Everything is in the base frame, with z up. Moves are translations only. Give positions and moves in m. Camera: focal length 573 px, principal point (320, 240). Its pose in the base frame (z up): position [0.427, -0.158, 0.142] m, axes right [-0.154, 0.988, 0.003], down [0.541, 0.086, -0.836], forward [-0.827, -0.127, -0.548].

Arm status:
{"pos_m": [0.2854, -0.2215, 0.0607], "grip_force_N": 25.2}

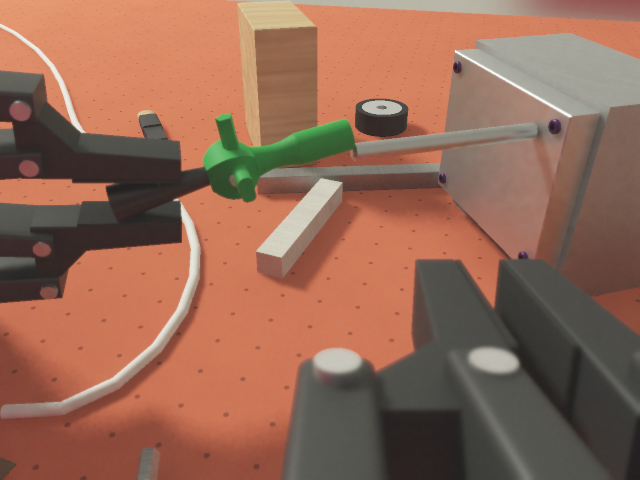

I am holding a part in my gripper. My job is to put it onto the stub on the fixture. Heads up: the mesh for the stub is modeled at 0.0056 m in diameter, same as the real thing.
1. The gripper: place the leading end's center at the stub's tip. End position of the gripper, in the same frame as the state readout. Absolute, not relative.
[0.2841, -0.2207, 0.0539]
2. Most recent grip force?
25.2 N
